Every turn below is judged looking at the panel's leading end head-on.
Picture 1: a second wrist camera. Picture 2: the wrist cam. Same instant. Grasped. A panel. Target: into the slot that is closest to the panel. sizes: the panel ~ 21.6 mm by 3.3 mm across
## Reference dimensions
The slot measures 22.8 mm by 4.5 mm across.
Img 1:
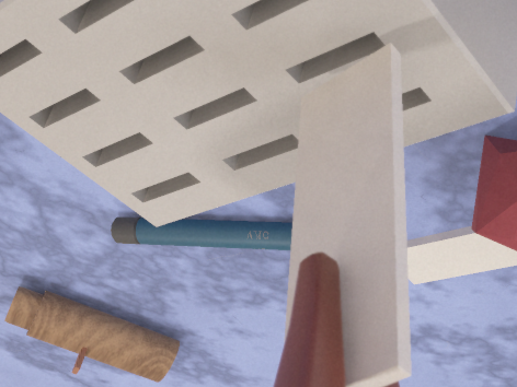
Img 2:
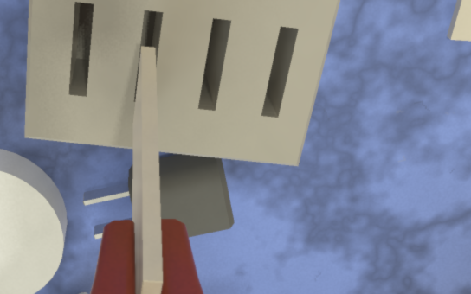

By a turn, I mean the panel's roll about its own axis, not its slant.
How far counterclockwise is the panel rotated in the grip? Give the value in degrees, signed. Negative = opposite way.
+7
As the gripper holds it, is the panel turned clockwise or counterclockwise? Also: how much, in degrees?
counterclockwise, 7°
